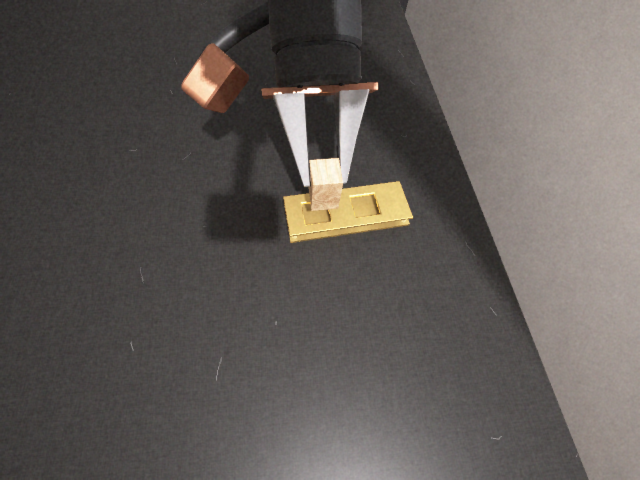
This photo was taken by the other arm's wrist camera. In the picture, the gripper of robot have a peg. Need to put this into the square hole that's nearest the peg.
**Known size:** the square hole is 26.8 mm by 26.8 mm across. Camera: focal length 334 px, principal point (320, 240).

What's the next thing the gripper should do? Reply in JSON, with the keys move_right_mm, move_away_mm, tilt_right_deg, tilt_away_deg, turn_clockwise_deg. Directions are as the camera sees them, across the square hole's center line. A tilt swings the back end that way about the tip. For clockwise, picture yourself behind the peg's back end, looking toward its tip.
{"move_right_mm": -6.2, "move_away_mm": -3.1, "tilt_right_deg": -1, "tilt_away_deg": 4, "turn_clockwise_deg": -4}
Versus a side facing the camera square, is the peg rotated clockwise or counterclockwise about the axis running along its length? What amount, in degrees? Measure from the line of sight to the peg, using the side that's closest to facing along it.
12° counterclockwise
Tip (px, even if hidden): (323, 198)
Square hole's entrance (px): (316, 211)
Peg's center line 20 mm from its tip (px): (324, 187)
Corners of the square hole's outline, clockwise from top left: (301, 202), (326, 199), (331, 220), (305, 224)
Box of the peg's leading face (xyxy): [309, 187, 337, 210]
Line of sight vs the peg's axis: 32°
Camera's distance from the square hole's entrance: 34.9 cm
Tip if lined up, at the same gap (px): (316, 200)
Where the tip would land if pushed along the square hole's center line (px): (322, 209)
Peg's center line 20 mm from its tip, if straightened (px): (324, 186)
